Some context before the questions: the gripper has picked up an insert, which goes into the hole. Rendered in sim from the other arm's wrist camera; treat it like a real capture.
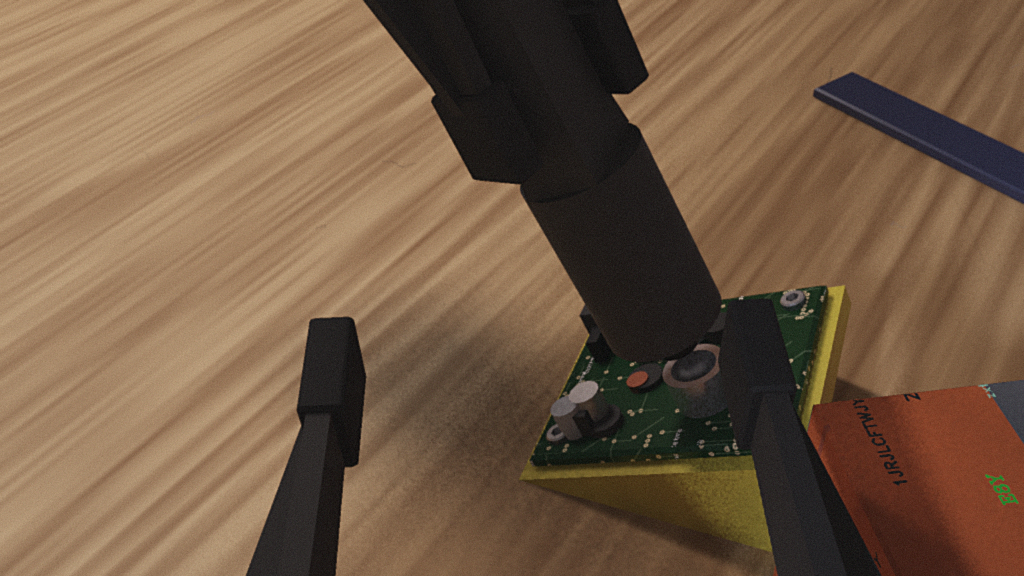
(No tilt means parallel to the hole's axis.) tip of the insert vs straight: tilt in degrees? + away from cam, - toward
+2°
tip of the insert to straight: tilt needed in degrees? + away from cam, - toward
-2°
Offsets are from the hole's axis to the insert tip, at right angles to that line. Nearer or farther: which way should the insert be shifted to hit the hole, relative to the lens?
Farther
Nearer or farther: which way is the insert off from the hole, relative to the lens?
Nearer
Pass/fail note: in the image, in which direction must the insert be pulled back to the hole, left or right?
Right
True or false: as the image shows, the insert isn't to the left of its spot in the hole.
False
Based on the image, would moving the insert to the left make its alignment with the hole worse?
Yes
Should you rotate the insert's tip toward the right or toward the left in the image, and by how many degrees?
Toward the left, 2°
